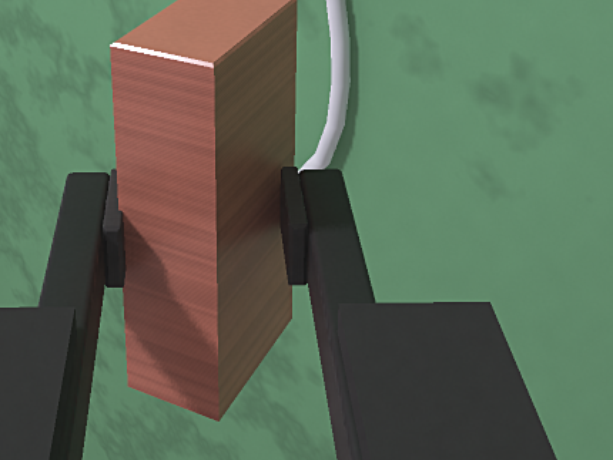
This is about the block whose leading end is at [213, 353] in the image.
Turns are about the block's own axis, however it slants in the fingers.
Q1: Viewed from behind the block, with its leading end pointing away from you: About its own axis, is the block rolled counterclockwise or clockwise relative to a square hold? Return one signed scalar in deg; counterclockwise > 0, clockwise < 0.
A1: -29
